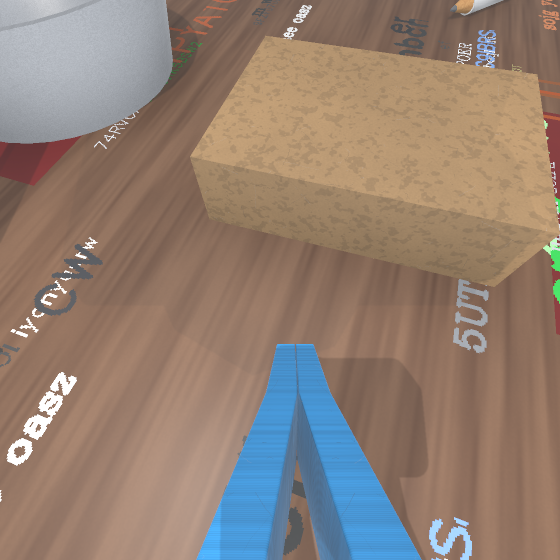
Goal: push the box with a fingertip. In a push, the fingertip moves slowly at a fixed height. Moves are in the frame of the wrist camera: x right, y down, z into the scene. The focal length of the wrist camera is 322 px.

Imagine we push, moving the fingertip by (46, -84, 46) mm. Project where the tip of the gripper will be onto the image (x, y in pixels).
(398, 145)

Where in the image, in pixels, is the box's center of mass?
(368, 148)

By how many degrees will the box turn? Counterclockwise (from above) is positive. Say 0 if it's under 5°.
18
